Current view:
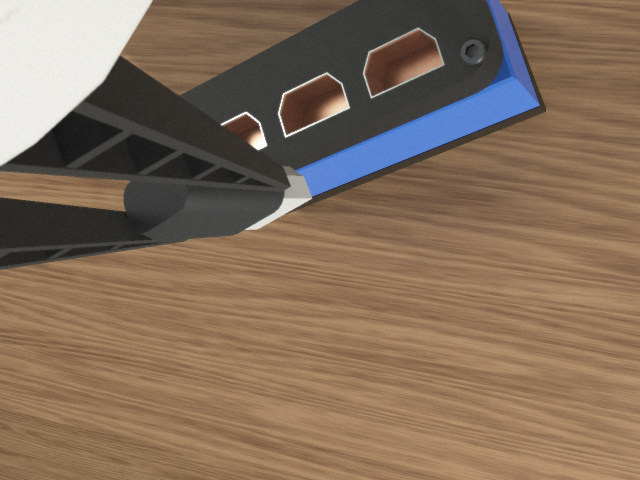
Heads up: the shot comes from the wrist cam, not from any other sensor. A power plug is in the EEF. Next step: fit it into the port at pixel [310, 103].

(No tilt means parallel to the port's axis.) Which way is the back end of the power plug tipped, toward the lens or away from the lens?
Away from the lens
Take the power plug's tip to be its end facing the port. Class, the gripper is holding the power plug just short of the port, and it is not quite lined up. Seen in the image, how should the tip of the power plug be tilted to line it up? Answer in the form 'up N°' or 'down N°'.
down 4°
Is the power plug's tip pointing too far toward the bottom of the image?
No
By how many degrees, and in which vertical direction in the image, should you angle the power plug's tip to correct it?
4° down
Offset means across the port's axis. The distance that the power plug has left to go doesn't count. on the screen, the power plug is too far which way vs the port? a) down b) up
a
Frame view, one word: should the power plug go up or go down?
up
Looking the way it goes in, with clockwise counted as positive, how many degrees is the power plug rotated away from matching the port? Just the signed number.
-5
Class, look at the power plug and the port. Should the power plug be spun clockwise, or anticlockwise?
clockwise
